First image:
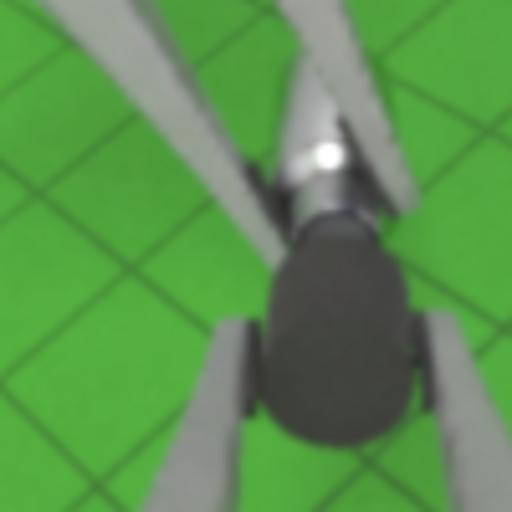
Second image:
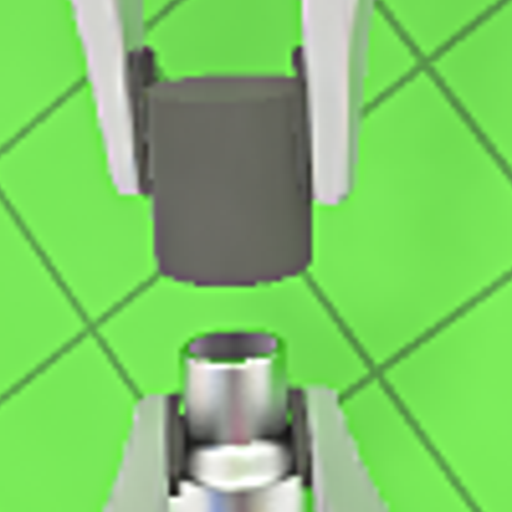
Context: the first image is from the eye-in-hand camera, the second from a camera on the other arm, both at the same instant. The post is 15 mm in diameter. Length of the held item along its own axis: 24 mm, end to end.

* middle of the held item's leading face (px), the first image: (339, 296)
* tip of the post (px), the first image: (336, 248)
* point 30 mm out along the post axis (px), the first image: (338, 355)
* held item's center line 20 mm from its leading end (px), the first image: (336, 370)
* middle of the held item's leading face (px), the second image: (233, 262)
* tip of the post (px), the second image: (232, 345)
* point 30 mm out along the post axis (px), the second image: (221, 129)
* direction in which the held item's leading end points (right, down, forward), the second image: [0.04, 0.92, 0.39]
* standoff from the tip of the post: 11 mm
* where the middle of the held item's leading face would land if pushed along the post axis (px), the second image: (238, 340)
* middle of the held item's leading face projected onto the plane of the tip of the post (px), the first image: (338, 259)
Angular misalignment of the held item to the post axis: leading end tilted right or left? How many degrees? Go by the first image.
right, 2°
